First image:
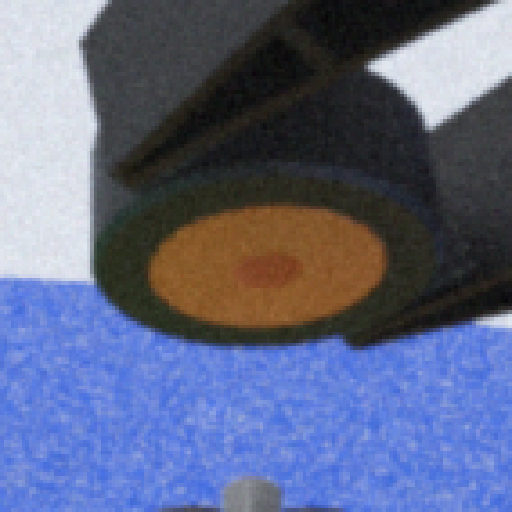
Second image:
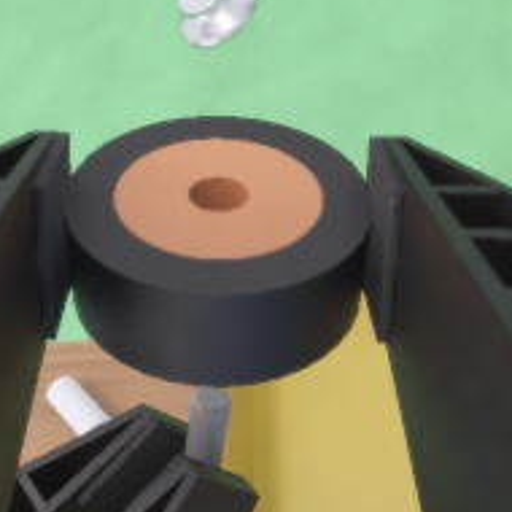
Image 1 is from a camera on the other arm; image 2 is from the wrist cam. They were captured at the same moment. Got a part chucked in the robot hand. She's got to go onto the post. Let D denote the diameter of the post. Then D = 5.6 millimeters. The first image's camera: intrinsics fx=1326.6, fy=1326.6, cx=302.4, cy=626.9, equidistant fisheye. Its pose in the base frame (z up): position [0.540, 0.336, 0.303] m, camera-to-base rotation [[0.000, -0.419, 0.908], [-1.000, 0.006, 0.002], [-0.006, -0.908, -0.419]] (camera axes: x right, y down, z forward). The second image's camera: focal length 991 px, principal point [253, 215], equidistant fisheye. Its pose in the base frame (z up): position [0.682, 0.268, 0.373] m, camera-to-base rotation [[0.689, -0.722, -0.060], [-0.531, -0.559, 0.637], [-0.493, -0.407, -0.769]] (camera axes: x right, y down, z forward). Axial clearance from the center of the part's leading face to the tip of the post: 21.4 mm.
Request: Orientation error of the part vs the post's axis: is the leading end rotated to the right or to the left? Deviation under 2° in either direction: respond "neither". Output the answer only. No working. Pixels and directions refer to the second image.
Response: Right
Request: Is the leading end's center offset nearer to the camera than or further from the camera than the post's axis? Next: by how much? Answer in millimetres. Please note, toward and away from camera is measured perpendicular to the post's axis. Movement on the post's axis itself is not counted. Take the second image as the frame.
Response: 2.8 mm nearer
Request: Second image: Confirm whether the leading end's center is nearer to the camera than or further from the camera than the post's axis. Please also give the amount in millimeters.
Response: 2.8 mm nearer
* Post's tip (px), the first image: [252, 486]
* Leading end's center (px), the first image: [268, 271]
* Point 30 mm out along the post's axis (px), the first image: [256, 219]
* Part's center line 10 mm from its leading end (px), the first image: [262, 185]
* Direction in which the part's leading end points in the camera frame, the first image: [0.06, 0.96, -0.26]
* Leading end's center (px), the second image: [216, 288]
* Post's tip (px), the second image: [213, 396]
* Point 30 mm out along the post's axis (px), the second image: [241, 218]
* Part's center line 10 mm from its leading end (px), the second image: [218, 220]
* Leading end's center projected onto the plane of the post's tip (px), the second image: [198, 410]
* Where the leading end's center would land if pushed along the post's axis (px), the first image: [266, 471]
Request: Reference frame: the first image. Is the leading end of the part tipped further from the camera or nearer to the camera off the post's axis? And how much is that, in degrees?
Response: 5° further
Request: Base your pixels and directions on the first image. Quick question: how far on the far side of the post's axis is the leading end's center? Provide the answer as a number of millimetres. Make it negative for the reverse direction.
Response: -3.0
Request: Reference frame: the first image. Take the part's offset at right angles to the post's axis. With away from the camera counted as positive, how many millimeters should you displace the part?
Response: 3.0 mm
